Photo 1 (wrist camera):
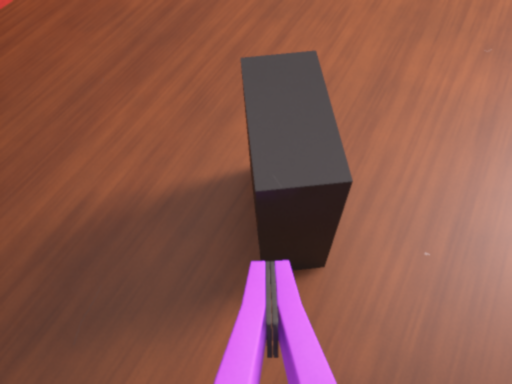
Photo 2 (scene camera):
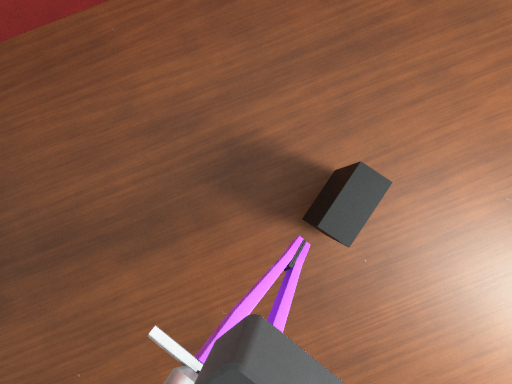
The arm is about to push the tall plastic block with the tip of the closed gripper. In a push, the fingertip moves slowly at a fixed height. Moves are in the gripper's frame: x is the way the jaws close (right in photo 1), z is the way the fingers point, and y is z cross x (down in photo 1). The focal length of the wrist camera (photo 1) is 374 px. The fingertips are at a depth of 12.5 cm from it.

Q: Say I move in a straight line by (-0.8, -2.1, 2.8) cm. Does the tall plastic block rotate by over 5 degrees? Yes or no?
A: Yes
